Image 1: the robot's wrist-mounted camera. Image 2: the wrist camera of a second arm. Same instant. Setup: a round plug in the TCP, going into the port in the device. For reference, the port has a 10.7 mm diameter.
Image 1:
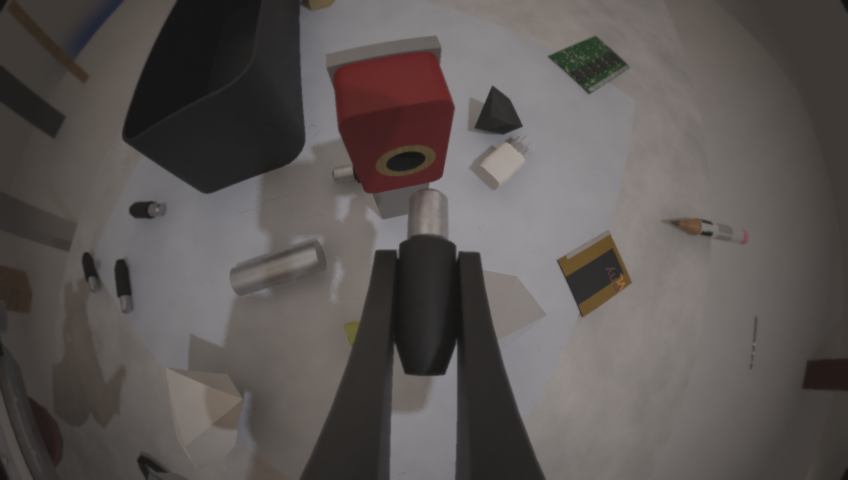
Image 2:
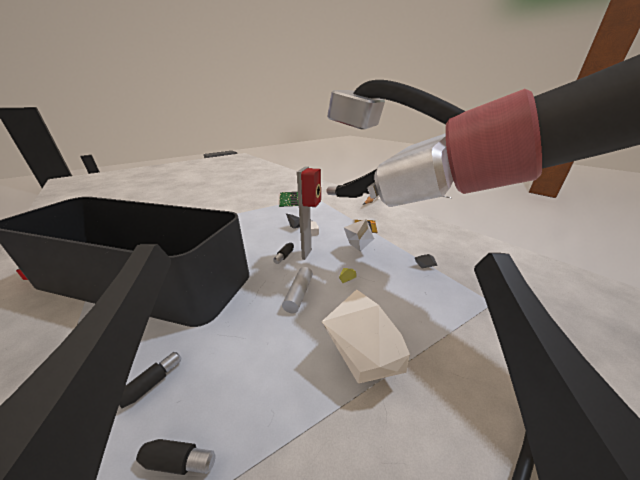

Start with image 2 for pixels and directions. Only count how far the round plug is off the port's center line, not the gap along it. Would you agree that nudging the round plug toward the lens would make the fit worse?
No

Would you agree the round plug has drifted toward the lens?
No

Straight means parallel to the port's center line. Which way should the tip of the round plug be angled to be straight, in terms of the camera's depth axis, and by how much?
Toward the camera, 16°

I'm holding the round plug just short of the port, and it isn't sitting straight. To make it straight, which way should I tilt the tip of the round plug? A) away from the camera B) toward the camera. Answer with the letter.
B

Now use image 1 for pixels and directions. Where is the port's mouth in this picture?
(405, 161)

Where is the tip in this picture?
(428, 195)

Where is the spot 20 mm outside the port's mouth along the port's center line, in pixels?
(421, 233)

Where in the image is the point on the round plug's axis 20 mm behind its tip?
(427, 272)

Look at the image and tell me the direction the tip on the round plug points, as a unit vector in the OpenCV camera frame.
[0.02, -0.94, 0.35]

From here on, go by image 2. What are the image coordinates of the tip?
(327, 190)

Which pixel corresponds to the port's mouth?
(318, 190)

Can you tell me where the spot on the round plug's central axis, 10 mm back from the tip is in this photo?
(335, 191)

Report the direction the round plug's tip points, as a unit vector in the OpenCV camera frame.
[-0.84, -0.14, 0.53]

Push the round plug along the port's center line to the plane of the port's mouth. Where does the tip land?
(319, 189)

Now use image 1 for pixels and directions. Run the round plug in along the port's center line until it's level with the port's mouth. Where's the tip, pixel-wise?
(419, 159)

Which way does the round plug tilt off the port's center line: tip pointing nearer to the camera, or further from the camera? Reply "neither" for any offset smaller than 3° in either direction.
Further
